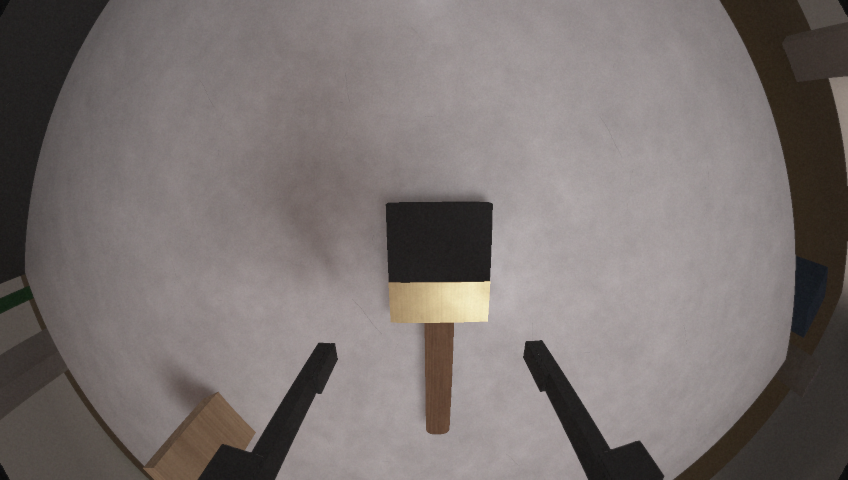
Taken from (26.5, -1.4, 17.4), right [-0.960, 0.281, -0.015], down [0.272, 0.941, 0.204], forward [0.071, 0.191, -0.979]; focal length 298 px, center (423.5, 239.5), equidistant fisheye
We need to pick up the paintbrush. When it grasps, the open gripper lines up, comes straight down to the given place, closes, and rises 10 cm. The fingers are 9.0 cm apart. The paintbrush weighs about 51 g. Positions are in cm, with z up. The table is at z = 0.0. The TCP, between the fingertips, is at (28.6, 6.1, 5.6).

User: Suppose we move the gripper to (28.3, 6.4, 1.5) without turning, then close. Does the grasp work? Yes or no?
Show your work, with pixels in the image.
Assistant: Open fingertips: (360, 317) and (510, 315)
Their height above the table: 1.5 cm
Way in: clear.
Between the pads: nothing. They close 0.2 cm short of it.
Answer: No

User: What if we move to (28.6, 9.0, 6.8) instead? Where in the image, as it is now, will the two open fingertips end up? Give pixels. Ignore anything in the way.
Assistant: (353, 409) and (536, 404)

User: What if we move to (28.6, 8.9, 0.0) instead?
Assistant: (374, 340) and (506, 338)
